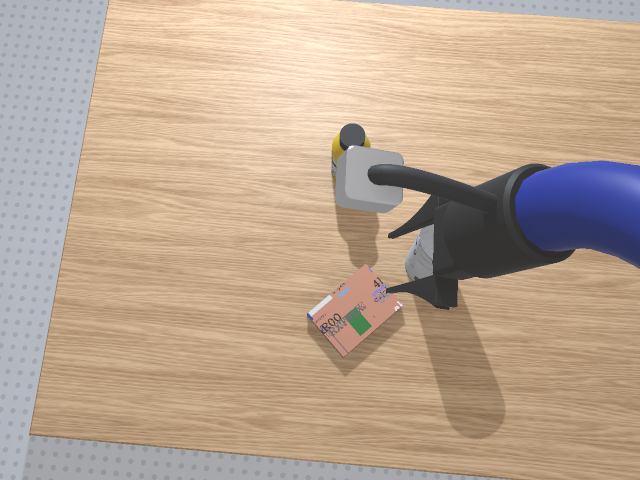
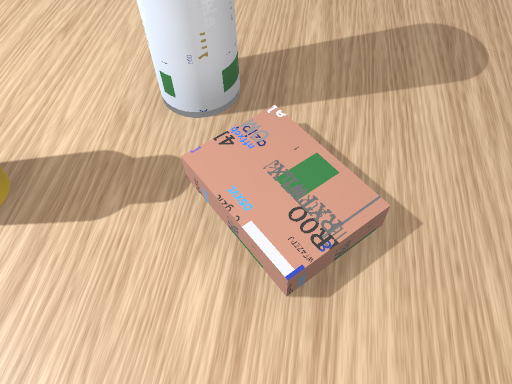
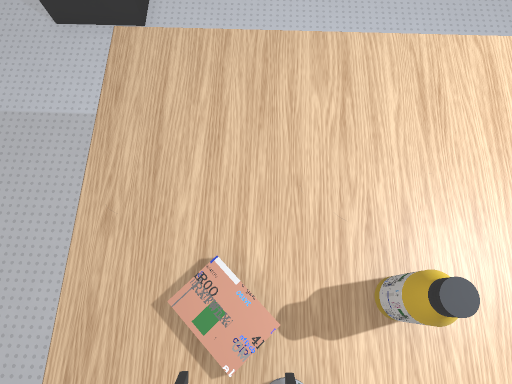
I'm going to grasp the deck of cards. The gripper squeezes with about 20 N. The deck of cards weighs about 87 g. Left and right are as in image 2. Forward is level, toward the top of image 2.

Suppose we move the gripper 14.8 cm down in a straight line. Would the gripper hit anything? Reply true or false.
true
